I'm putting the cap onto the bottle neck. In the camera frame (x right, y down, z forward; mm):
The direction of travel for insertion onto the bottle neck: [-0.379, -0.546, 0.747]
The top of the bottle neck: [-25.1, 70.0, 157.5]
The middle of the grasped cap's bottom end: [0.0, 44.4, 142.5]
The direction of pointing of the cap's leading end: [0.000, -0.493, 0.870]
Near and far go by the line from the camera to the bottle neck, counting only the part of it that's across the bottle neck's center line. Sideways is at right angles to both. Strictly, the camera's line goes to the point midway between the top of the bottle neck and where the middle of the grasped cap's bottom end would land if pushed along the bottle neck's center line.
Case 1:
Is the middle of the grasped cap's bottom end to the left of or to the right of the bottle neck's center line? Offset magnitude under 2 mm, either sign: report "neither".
Right
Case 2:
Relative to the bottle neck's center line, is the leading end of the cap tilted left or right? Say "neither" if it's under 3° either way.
Right
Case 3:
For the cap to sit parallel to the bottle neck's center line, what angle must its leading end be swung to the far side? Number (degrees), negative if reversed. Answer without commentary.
-11
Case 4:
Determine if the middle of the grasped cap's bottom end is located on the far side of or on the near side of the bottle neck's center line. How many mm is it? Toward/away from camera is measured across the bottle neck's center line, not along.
25.4 mm to the near side
